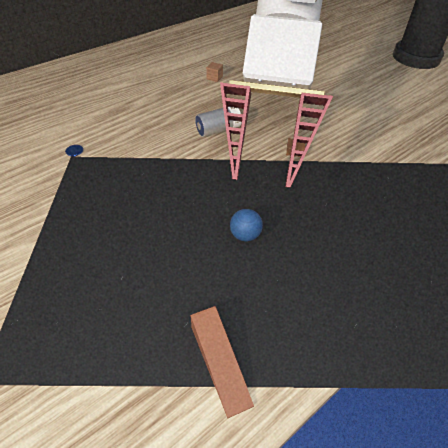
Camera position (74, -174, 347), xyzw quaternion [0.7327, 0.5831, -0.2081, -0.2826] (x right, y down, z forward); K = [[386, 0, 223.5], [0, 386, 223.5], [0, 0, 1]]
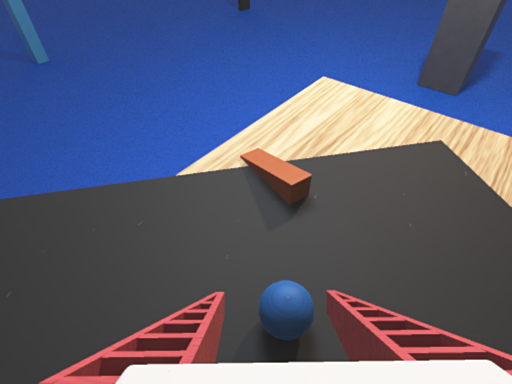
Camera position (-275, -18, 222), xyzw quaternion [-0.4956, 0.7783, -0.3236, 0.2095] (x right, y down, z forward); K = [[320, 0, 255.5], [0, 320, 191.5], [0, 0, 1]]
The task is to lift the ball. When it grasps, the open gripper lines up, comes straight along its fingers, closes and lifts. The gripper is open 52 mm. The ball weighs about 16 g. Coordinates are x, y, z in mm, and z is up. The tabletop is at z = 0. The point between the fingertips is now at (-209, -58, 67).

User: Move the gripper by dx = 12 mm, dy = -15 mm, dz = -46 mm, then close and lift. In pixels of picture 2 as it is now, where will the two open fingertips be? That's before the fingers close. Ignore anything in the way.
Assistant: (244, 311) and (324, 310)

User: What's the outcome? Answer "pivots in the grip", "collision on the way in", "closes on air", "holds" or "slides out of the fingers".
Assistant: holds

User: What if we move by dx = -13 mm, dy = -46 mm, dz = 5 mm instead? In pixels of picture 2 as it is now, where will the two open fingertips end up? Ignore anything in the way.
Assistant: (316, 283) and (417, 281)

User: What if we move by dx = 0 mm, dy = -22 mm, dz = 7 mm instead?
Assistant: (263, 279) and (363, 278)

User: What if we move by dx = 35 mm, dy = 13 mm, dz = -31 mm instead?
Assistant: (188, 286) and (270, 285)

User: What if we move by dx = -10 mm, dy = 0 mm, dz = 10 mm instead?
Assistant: (230, 311) and (341, 310)

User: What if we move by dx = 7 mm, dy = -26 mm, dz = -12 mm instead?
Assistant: (263, 283) and (354, 282)

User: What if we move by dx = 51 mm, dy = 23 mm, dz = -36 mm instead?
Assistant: (168, 276) and (246, 275)

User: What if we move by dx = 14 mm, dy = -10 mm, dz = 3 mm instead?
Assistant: (232, 270) and (328, 269)
